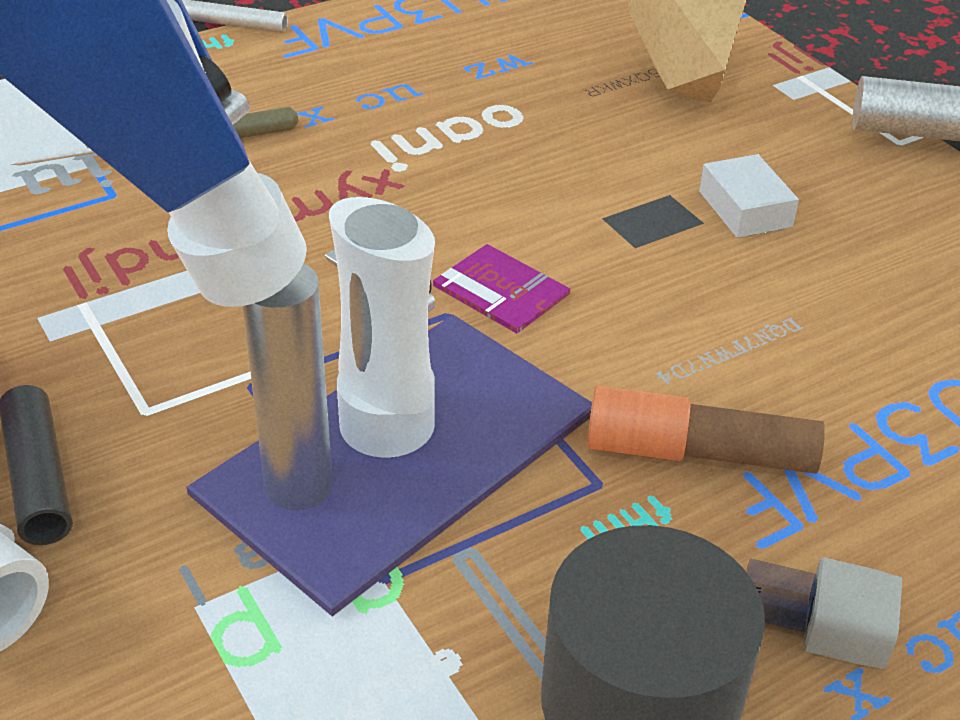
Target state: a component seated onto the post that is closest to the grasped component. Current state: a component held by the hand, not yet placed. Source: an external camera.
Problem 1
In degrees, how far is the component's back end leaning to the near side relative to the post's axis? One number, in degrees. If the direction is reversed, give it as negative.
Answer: 3.4

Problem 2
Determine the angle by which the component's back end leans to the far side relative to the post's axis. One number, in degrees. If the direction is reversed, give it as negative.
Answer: -3.4

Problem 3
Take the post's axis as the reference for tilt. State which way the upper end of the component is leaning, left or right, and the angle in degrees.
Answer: Left, 16.8 degrees

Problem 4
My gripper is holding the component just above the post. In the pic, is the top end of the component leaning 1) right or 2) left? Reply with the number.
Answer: 2

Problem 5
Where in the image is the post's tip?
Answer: (279, 283)

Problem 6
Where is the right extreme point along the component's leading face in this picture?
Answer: (306, 247)

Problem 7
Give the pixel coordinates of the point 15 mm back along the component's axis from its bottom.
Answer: (223, 212)

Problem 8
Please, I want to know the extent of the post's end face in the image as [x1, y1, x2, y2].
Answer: [239, 259, 318, 307]

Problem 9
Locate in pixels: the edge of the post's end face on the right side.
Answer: (318, 279)

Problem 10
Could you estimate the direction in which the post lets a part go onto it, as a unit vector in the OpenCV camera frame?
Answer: [-0.03, 0.75, 0.66]

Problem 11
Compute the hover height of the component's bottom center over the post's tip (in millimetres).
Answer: 5

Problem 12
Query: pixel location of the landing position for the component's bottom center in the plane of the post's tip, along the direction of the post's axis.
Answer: (254, 283)
